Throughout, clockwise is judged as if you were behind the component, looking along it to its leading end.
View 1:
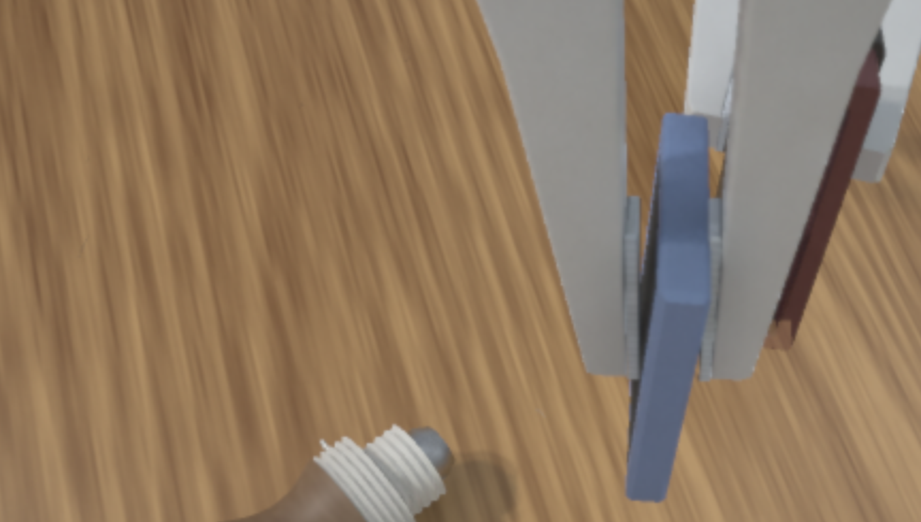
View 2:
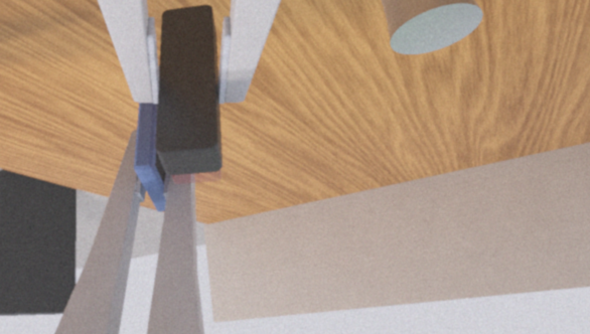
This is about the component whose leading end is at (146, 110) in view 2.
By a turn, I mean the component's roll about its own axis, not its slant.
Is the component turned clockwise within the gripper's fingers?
Yes
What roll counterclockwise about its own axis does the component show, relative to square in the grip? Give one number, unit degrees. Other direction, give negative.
-6
